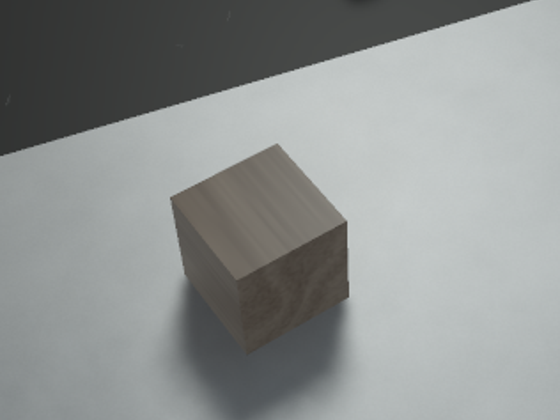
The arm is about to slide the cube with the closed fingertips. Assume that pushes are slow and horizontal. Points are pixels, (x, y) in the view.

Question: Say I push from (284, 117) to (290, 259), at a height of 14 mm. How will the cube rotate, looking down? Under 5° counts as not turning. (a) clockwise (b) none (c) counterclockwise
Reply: a
